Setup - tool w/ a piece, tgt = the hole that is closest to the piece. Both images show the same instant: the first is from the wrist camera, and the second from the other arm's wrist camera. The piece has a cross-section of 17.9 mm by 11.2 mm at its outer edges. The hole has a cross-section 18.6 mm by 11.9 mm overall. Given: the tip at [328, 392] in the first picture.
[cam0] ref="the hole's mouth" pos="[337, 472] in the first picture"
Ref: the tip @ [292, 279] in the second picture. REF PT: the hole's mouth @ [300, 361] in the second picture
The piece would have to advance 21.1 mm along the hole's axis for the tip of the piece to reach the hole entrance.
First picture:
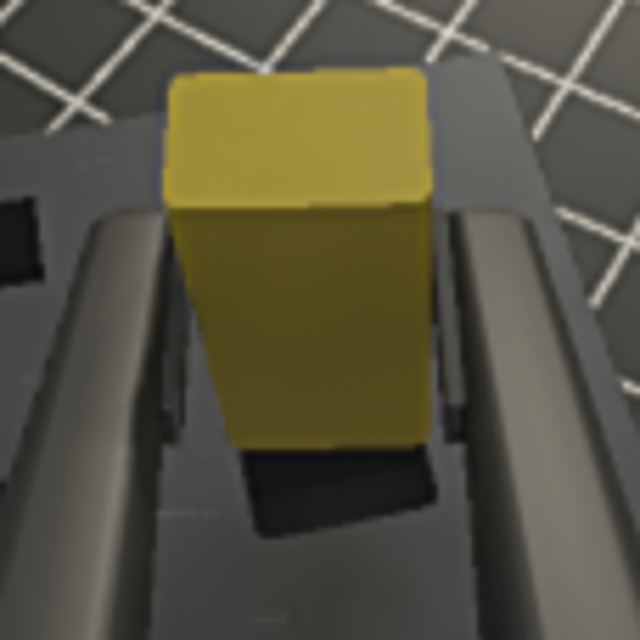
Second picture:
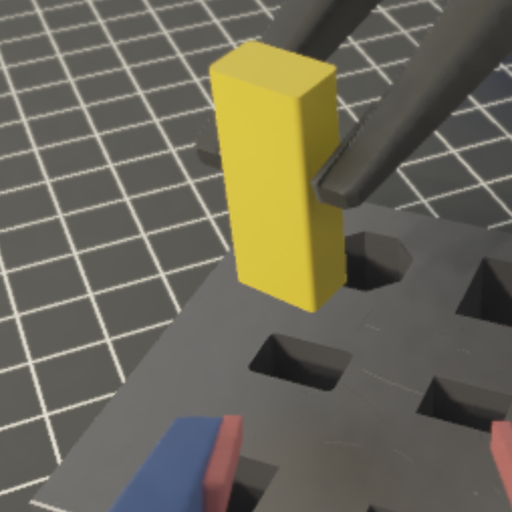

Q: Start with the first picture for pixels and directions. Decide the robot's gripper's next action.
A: Twist the piece 12 degrees anticlockwise, as seen from its upper end. Then push it straight in.

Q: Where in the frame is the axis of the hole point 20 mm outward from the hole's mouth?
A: [329, 398]

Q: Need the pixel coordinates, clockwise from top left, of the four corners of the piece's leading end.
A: [230, 340], [427, 334], [432, 444], [226, 449]

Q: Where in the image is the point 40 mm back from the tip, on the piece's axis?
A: [300, 166]

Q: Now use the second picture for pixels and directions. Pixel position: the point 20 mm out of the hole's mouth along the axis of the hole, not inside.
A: [293, 284]

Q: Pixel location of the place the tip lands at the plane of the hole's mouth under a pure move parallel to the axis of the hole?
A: [300, 361]

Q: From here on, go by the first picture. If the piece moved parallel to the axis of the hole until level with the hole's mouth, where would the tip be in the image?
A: [337, 471]
